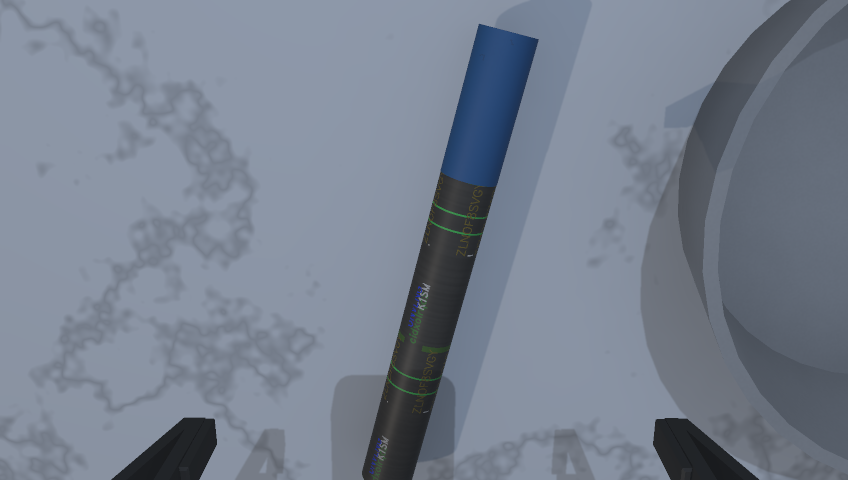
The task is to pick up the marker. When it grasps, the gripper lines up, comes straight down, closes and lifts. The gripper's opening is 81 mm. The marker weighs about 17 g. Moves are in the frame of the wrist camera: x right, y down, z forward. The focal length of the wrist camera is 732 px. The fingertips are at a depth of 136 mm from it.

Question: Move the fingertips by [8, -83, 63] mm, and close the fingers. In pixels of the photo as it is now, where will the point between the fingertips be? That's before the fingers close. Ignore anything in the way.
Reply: [461, 63]

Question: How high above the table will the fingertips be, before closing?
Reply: 3 mm

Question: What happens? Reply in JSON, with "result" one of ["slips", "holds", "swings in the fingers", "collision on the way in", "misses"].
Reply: {"result": "holds"}
